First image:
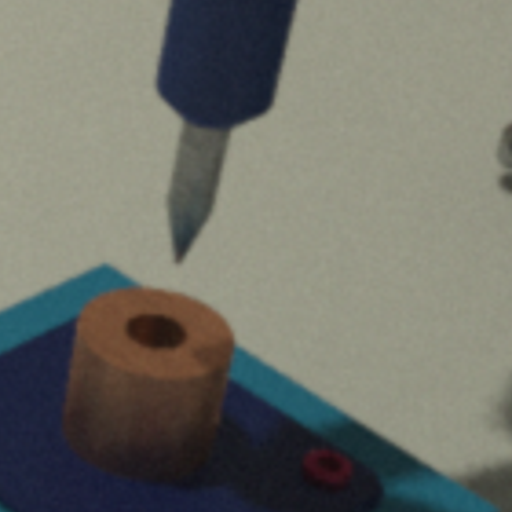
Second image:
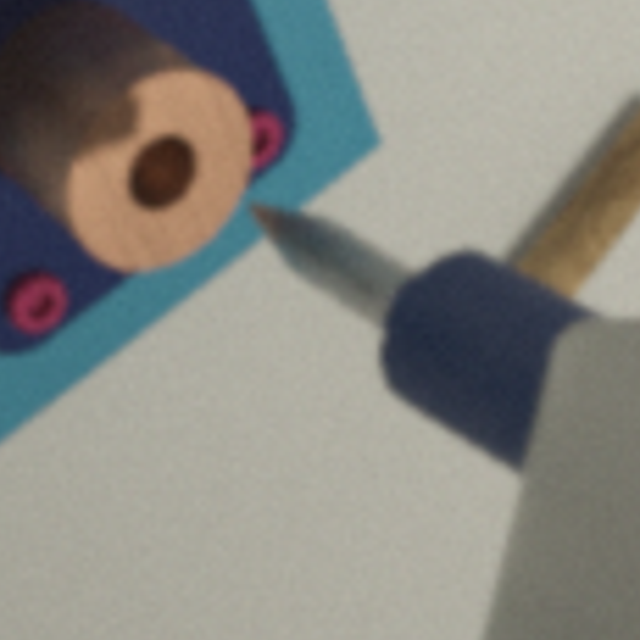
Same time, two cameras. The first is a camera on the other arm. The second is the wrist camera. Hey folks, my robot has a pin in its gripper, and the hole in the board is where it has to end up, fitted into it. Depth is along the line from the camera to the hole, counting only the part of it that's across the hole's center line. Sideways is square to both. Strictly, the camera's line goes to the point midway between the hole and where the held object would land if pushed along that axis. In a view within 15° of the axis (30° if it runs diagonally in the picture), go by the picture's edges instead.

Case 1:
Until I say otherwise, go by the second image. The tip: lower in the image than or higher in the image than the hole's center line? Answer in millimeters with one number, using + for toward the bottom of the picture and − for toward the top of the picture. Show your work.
Tip at (250, 205), hole at (163, 172)
Gap along the axis ≈ 9.8 mm
Pushed straight in, it lands at (168, 143)
Its miss has a component of 26.6 px toward the top of the picture
Scale that way ≈ 13.83 px/mm
Offset = 26.6 / 13.83 = 1.9 mm
So: -1.9
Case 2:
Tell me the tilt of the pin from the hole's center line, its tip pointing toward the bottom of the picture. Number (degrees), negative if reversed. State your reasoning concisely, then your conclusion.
Tip at (250, 205)
20 mm back along its center line: (458, 336)
If it were straight, that would be at (455, 350)
The difference has a component of 13.6 px toward the top of the picture
At about 16.39 px/mm, that's 13.6 / 16.39 = 0.8 mm
Its tail end leans asin(0.8 / 20) = 2° that way, so its tip points toward the bottom of the picture
So: 2
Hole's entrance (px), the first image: (156, 331)
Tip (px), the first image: (177, 262)
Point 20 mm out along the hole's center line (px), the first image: (189, 156)
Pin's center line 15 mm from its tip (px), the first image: (206, 128)
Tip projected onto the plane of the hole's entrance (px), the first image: (161, 345)
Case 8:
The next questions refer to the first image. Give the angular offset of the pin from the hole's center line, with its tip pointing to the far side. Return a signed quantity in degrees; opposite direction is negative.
3
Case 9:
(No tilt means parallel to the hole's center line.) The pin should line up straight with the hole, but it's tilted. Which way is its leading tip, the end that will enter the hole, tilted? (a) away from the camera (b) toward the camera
a
